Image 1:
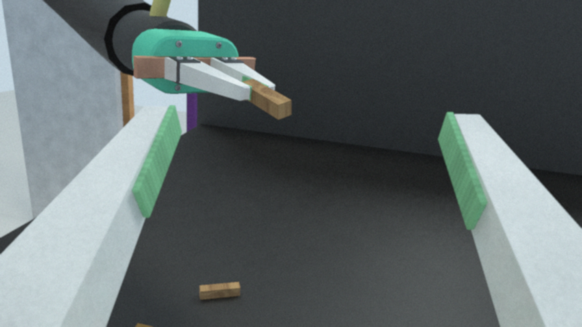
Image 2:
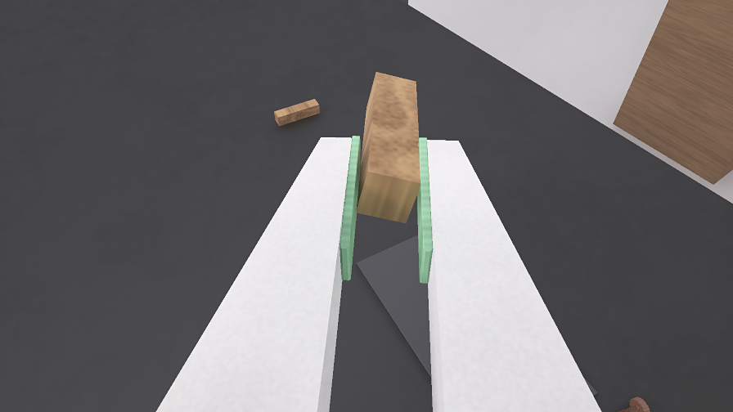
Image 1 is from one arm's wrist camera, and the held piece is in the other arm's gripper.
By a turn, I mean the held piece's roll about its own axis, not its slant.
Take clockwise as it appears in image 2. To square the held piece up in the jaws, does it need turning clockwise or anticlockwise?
anticlockwise
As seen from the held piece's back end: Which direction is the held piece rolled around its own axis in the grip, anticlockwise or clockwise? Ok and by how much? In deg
clockwise, 13°
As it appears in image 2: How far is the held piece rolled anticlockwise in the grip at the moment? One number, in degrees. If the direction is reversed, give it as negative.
-13
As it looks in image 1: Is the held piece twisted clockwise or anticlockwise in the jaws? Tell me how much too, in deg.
anticlockwise, 13°
